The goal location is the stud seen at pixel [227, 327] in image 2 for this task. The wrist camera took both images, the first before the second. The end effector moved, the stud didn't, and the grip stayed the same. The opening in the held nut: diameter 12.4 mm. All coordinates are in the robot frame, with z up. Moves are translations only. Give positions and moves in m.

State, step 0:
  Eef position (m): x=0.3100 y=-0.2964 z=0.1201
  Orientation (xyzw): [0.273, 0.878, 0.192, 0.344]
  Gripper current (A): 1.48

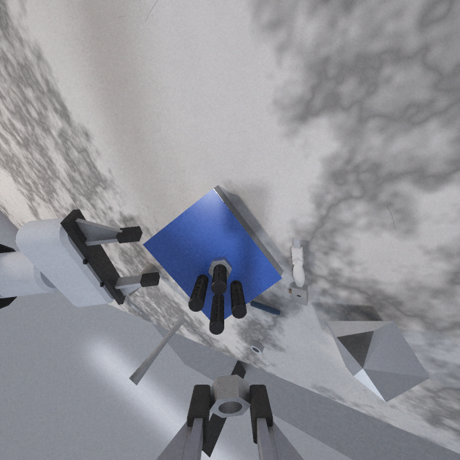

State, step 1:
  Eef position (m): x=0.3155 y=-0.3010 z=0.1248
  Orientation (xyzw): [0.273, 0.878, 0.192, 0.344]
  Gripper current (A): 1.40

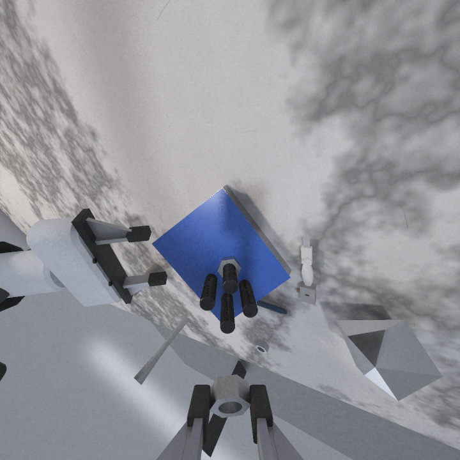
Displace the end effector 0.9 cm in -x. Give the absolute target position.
x=0.3065 y=-0.3010 z=0.1248
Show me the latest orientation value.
[0.273, 0.878, 0.192, 0.344]
